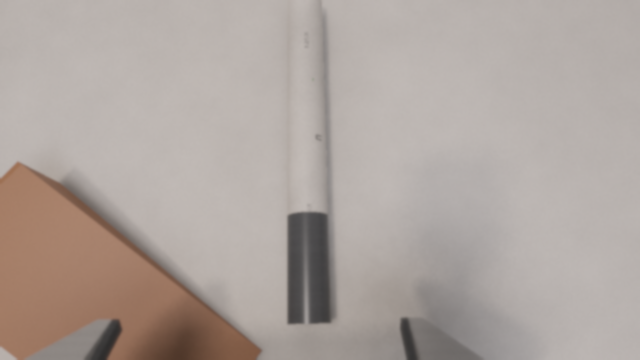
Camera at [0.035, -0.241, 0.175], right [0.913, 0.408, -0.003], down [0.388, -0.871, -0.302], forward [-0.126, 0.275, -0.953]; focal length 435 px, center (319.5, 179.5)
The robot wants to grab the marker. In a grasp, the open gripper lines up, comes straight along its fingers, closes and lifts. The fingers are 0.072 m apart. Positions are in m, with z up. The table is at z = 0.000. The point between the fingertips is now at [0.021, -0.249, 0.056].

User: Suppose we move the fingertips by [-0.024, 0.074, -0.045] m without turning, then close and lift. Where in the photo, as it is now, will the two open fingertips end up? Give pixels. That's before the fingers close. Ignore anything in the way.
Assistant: [215, 125] and [390, 124]

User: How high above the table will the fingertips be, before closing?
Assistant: 0.011 m

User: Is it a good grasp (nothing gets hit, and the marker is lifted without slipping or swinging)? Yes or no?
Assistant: Yes

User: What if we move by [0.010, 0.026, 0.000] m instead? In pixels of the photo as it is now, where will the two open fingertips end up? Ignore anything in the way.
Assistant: [204, 249] and [468, 247]

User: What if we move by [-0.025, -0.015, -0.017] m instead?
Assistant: [47, 334] and [292, 332]
